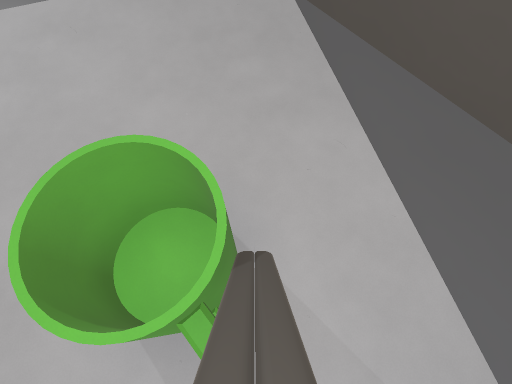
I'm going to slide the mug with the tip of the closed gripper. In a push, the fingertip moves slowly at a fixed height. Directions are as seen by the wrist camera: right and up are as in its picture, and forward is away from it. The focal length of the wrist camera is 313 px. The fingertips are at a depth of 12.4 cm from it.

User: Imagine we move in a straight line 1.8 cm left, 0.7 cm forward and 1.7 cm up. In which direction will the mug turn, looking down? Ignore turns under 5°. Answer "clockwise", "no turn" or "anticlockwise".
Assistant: anticlockwise

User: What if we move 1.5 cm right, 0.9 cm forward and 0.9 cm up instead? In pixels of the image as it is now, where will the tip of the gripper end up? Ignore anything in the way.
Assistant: [288, 230]

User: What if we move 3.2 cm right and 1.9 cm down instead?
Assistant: [335, 302]

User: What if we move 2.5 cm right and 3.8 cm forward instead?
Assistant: [303, 240]

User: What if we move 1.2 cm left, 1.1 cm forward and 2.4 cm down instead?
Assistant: [225, 306]

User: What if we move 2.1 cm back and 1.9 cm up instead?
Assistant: [254, 210]

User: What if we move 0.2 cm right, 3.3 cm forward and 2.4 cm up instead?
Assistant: [257, 195]

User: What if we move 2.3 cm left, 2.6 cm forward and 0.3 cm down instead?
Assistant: [205, 250]

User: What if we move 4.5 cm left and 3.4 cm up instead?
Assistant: [140, 169]
